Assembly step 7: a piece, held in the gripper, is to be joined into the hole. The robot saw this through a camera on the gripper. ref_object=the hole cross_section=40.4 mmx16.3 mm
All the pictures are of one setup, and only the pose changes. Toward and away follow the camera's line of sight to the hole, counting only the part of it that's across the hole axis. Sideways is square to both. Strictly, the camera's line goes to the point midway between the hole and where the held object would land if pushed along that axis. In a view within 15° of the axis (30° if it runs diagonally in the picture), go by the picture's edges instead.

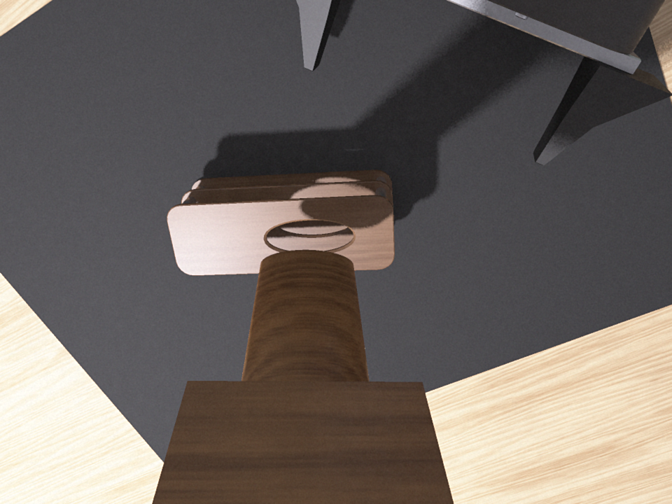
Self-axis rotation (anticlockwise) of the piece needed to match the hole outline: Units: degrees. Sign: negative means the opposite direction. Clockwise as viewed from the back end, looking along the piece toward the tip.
7
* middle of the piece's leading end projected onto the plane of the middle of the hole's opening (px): (313, 241)
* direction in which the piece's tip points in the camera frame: [-0.04, -0.48, 0.88]

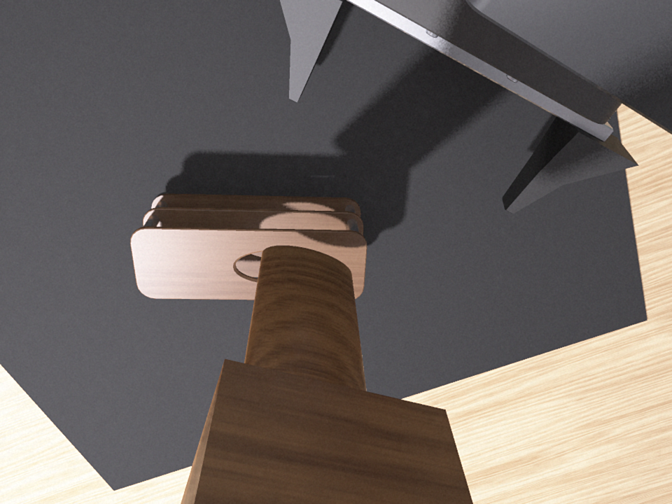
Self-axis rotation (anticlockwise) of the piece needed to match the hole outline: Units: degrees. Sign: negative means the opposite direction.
16
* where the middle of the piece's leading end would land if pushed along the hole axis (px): (307, 246)
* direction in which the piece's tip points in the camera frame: [-0.04, -0.48, 0.88]

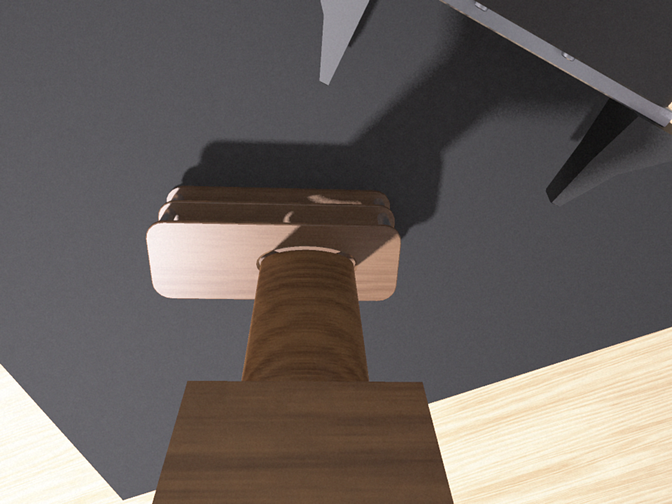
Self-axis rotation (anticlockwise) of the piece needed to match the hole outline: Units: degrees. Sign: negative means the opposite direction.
0
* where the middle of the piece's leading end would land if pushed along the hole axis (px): (307, 264)
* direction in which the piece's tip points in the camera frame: [-0.04, -0.48, 0.88]

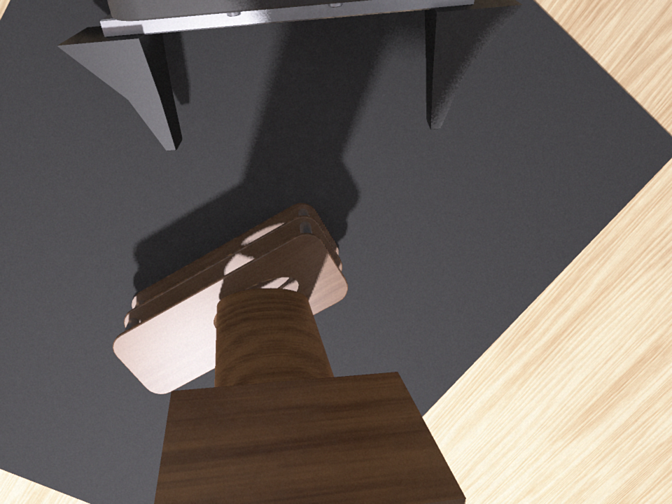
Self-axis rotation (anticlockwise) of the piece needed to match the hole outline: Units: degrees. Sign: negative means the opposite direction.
31
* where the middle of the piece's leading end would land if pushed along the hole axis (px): (263, 301)
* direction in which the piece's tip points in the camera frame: [-0.19, -0.34, 0.92]

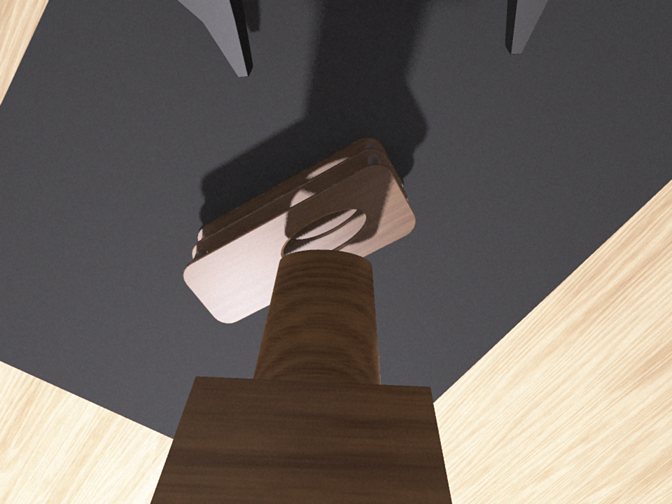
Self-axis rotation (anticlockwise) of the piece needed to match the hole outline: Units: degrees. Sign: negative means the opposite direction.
32
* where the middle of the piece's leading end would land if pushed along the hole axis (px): (324, 250)
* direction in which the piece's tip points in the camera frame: [0.02, -0.48, 0.88]

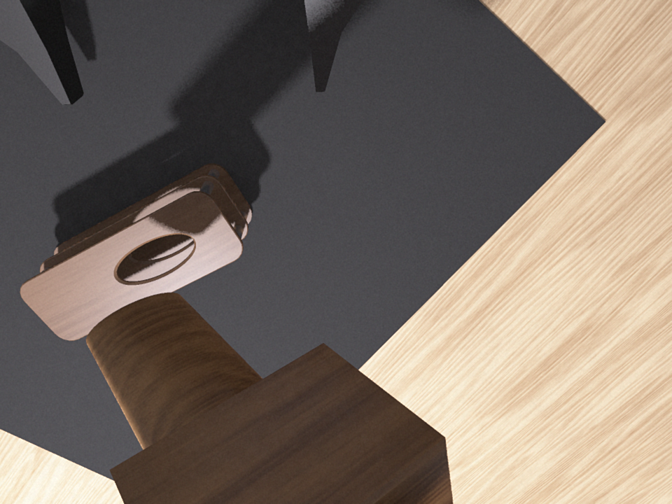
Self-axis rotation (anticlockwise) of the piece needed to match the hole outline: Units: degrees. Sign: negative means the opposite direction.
17
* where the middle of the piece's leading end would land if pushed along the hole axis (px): (159, 273)
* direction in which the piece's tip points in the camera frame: [-0.57, -0.30, 0.76]
